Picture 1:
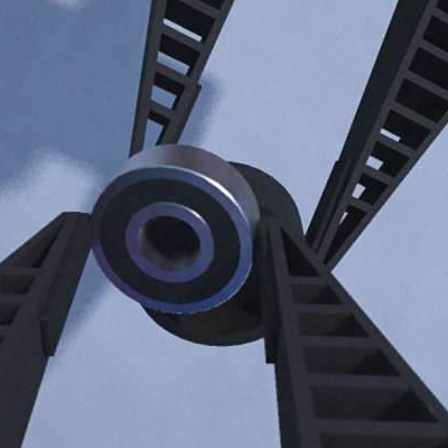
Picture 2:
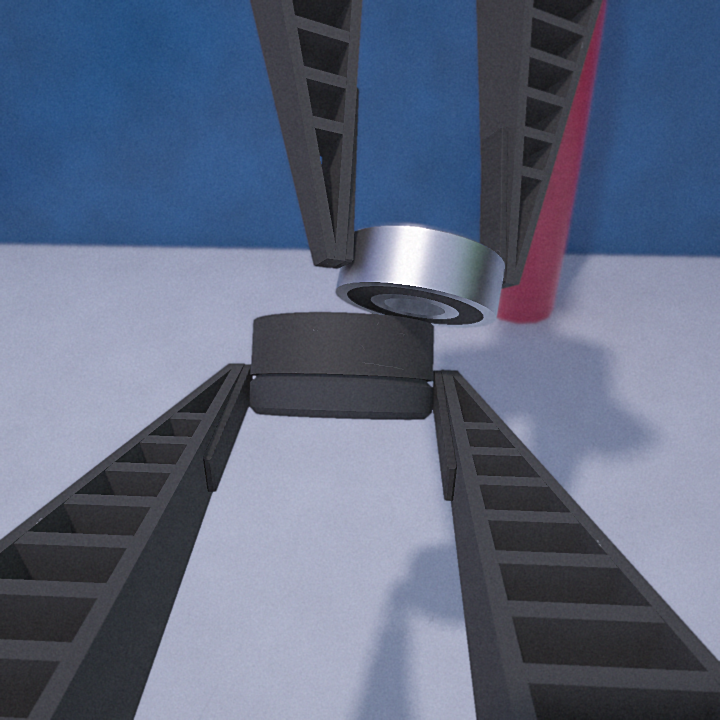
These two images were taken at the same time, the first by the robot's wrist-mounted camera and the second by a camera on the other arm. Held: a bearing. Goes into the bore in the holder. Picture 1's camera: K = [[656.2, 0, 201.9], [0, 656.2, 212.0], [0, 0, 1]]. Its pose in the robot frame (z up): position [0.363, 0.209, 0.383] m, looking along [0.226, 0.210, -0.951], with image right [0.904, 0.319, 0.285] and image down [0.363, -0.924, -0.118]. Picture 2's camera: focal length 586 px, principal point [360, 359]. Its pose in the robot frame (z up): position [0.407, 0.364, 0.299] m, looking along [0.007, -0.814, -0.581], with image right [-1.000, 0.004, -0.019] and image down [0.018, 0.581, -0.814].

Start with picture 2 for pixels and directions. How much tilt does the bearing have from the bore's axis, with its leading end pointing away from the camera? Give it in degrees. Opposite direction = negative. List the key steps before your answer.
Leading end at [414, 307]
10 mm back along its center line: [421, 267]
If it were straight, that would be at [415, 266]
The difference has a component of 0.5 px away from the camera
At about 1.0 px/mm, that's 0.5 / 1.0 = 0.5 mm
Its tail end leans asin(0.5 / 10) = 3° that way, so its leading end points toward the camera
So: -3
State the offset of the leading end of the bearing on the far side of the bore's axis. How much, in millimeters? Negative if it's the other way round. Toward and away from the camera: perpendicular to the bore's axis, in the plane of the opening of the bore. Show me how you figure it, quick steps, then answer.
Picture 2: leading end at [414, 307], bore at [344, 325]
Picture 1: leading end at [181, 218], bore at [220, 277]
Let g be the gap along the axis, d the offset away from picture 2's camera, and s the offset to the right in picture 2
s ≈ 17.7 mm
In picture 2 it looks 5.2 mm out along the axis: 0.99 g - 0.13 d + 0.01 s = 5.2
In picture 1 it looks -14.4 mm out along the axis: 0.57 g + 0.74 d - 0.37 s = -14.4
Solving: g = 3.3 mm, d = -13.2 mm
So: -13.2
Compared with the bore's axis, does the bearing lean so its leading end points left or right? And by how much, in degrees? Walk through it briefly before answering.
Leading end at [414, 307]
10 mm back along its center line: [421, 267]
If it were straight, that would be at [415, 266]
The difference has a component of 6.3 px right
At about 4.1 px/mm, that's 6.3 / 4.1 = 1.5 mm
Its tail end leans asin(1.5 / 10) = 9° that way, so its leading end points left
So: left, 9 deg
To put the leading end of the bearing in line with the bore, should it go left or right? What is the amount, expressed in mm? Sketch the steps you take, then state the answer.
Leading end at [414, 307], bore at [344, 325]
Gap along the axis ≈ 3.3 mm
Pushed straight in, it lands at [414, 320]
Its miss has a component of 69.5 px right
Scale that way ≈ 3.94 px/mm
Offset = 69.5 / 3.94 = 17.6 mm
So: left, 17.6 mm
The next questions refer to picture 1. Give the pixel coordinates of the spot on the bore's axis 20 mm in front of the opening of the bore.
[220, 324]
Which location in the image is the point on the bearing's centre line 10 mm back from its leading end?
[172, 237]
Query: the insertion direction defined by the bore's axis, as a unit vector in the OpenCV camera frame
[0.03, -0.48, 0.88]
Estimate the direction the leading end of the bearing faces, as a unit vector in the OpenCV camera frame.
[0.19, -0.45, 0.87]
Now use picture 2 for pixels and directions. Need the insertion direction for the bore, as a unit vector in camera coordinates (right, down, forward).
[-0.03, 1.00, -0.07]
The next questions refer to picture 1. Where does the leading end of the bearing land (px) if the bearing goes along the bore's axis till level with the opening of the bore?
[182, 211]
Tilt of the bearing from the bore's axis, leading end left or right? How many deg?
right, 9 deg
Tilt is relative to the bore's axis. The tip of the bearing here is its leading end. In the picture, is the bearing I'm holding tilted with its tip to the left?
No
